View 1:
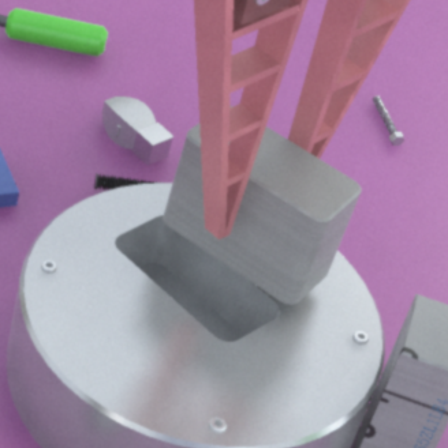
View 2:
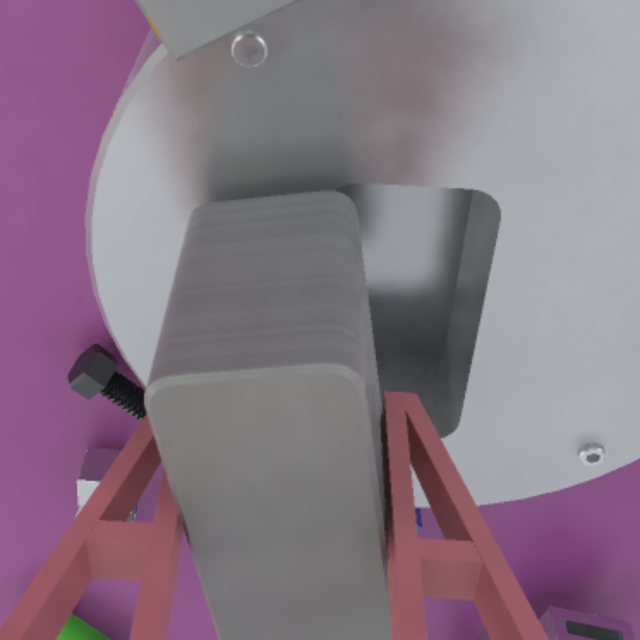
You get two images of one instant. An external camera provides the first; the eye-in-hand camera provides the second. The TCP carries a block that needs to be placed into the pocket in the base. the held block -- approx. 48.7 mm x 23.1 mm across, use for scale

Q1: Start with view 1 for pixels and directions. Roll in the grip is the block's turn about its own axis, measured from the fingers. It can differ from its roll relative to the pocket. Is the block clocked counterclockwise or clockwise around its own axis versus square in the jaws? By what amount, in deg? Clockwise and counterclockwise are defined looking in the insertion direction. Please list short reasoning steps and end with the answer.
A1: Across its leading end, its midline runs from (181, 204) to (309, 289)
Square in the fingers, that would run from (190, 199) to (300, 296)
So it's rolled about 10° counterclockwise
Final answer: Counterclockwise, 10°
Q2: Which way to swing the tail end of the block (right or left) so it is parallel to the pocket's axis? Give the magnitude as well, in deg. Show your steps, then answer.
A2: Leading end at (244, 246)
30 mm back along its center line: (269, 173)
If it were straight, that would be at (267, 171)
The difference has a component of 2.4 px right
At about 3.54 px/mm, that's 2.4 / 3.54 = 0.7 mm
Its tail end leans asin(0.7 / 30) = 1° that way, so its leading end points left
Final answer: Left, 1°
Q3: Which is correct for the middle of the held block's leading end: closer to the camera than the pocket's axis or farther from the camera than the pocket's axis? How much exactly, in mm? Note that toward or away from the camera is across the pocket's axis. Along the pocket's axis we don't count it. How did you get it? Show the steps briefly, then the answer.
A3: View 1: leading end at (244, 246), pocket at (196, 275)
View 2: leading end at (293, 333), pocket at (396, 324)
Let g be the gap along the axis, d the offset away from view 1's camera, and s the offset to the right in view 1
s ≈ 11.1 mm
In view 1 it looks 12.5 mm out along the axis: 0.73 g + 0.68 d - 0.01 s = 12.5
In view 2 it looks -15.1 mm across the axis (right is positive): -0.91 d - 0.41 s = -15.1
Solving: g = 6.5 mm, d = 11.6 mm
Final answer: Farther, 11.6 mm
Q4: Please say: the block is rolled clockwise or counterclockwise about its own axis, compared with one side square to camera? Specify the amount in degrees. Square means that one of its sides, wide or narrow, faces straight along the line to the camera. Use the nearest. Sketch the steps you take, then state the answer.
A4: Across its leading end, its midline runs from (181, 204) to (309, 289)
Square to the camera, that would run from (169, 220) to (320, 272)
So it's rolled about 21° clockwise
Final answer: Clockwise, 21°
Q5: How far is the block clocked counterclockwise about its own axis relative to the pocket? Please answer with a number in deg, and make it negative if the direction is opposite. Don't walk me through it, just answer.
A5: 10
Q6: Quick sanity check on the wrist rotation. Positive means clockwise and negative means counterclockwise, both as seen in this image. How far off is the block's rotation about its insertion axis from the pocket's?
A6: -10°
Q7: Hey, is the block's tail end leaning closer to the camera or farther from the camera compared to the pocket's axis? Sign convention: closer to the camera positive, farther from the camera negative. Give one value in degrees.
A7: 1
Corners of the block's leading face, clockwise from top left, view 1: (160, 221), (201, 188), (328, 271), (290, 307)
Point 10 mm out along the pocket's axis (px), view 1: (202, 252)
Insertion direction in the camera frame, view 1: [-0.12, 0.75, 0.65]
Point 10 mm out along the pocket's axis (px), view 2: (400, 369)
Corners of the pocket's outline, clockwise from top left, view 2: (324, 181), (506, 190), (455, 441), (307, 433)
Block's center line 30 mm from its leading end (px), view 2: (284, 496)
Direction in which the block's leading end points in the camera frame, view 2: [0.04, -0.53, 0.85]
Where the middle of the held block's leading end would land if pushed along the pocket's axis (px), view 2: (295, 305)
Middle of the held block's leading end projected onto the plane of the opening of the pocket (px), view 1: (239, 261)
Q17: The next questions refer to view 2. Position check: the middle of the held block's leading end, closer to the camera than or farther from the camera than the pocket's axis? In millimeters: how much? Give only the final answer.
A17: Closer, 4.1 mm
